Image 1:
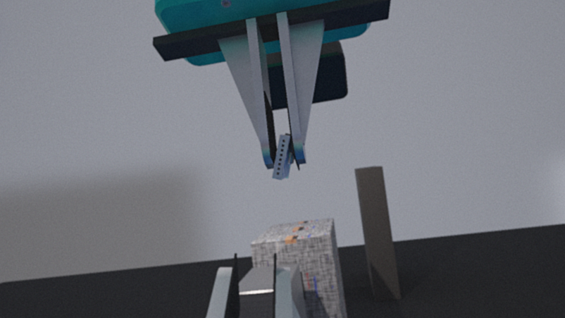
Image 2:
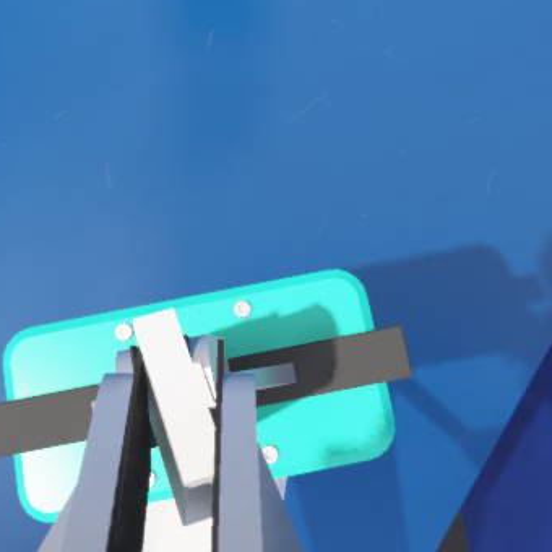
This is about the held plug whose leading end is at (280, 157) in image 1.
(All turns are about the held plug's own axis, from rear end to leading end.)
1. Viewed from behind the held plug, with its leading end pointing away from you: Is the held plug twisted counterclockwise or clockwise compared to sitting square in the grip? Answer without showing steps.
counterclockwise
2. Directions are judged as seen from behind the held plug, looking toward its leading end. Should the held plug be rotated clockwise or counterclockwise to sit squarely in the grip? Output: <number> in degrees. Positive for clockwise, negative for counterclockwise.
20
